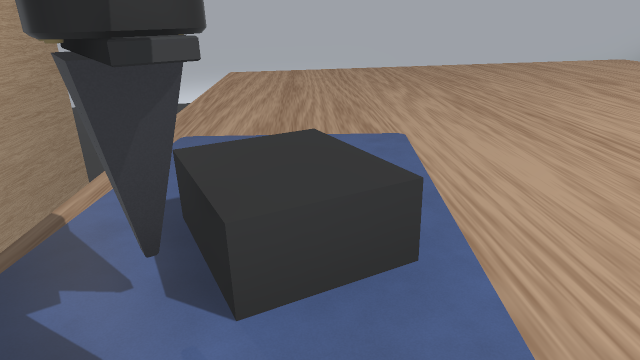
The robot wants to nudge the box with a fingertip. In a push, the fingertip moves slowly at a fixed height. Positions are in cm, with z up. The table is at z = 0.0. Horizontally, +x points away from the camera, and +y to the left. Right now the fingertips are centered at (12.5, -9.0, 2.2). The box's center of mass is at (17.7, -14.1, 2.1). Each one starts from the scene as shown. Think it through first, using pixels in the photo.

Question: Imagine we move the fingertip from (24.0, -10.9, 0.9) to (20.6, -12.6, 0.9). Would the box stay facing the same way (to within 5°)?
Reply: Center of mass: (285, 200)
Path: (245, 181) to (265, 201)
The line of the push goes through the center of mass.
That leaves almost no lever to turn it.
Answer: Yes

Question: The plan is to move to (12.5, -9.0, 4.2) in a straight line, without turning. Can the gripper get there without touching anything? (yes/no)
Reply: Path of the gripper's tip: (150, 253) to (141, 208)
Height above the table: 2.2 cm to 4.2 cm
Nothing is in the way.
Answer: yes

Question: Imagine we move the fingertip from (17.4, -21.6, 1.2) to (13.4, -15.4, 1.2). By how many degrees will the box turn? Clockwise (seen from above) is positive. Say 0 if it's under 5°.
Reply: Center of mass: (285, 200)
Path: (428, 215) to (307, 258)
Looking along the push, its line passes 4.3 cm left of the center of mass.
Pushing on the left turns it clockwise.
Answer: 38

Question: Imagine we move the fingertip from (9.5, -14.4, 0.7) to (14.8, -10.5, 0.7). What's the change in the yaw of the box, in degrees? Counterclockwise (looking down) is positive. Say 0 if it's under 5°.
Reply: Center of mass: (285, 200)
Path: (278, 330) to (207, 255)
Looking along the push, its line passes 4.6 cm left of the center of mass.
Pushing on the left turns it clockwise.
Answer: -33

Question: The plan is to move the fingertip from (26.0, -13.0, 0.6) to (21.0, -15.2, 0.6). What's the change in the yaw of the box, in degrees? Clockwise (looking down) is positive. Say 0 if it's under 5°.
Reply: Center of mass: (285, 200)
Path: (279, 174) to (309, 201)
Looking along the push, its line passes 2.4 cm left of the center of mass.
Pushing on the left turns it clockwise.
Answer: 14

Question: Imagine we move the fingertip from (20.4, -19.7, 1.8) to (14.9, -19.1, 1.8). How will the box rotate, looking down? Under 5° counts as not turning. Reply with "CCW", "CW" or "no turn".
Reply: Center of mass: (285, 200)
Path: (384, 184) to (389, 228)
Looking along the push, its line passes 5.3 cm left of the center of mass.
Pushing on the left turns it clockwise.
Answer: CW

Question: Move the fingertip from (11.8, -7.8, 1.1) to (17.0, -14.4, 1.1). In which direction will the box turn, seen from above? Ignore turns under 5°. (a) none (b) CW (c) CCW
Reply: Center of mass: (285, 200)
Path: (120, 286) to (290, 224)
Looking along the push, its line passes 0.7 cm right of the center of mass.
Pushing on the right turns it counterclockwise.
Answer: c

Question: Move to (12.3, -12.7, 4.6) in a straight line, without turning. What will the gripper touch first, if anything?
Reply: Path of the gripper's tip: (150, 253) to (235, 198)
Height above the table: 2.2 cm to 4.6 cm
After 3.0 cm, a finger hits the box at (215, 209).
Answer: The box
